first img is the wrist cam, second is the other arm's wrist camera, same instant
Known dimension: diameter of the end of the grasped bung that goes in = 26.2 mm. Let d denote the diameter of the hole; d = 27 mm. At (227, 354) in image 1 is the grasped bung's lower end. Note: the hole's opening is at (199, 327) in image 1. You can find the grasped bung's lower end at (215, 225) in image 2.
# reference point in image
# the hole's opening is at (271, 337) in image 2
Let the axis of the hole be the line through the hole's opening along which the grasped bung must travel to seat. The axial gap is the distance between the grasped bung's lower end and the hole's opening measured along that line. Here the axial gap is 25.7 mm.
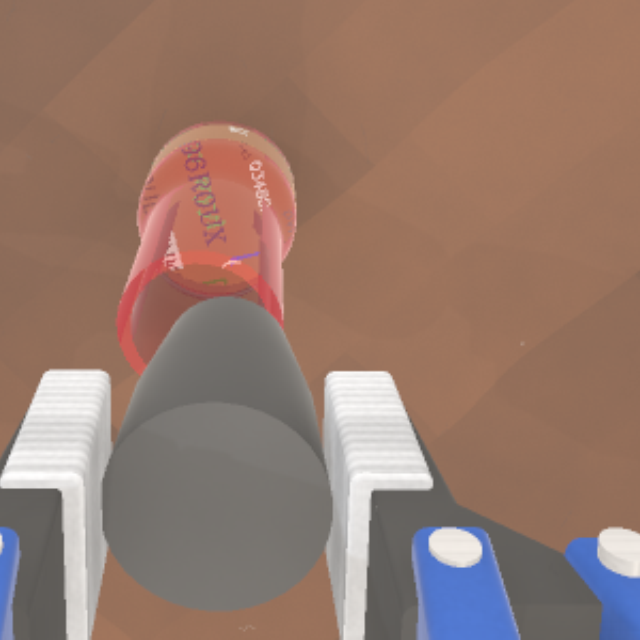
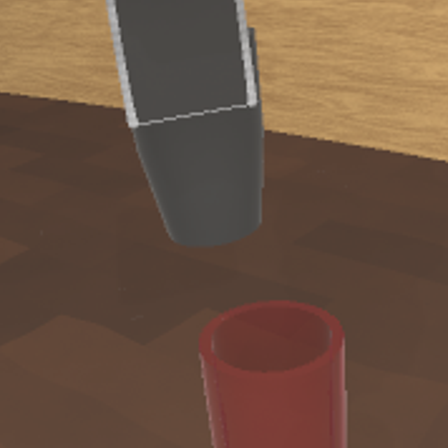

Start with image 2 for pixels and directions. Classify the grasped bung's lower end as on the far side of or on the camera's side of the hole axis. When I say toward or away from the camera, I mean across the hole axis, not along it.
Far side
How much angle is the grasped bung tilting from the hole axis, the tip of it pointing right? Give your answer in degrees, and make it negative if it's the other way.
4
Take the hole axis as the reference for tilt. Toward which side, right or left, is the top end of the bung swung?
left
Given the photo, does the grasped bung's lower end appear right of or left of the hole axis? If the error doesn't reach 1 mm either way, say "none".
Left
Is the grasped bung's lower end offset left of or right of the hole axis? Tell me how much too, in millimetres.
Left, 10.0 mm
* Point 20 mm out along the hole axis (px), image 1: (191, 384)
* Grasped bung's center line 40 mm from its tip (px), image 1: (215, 508)
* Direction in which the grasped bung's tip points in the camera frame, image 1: [0.03, -0.20, 0.98]
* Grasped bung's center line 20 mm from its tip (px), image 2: (200, 137)
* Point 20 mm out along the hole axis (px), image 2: (265, 257)
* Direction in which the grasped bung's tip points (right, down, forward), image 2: [0.09, 0.89, 0.45]
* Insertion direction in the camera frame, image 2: [0.02, 0.89, 0.45]
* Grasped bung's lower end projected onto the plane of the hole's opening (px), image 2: (225, 328)
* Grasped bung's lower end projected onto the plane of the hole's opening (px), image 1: (233, 284)
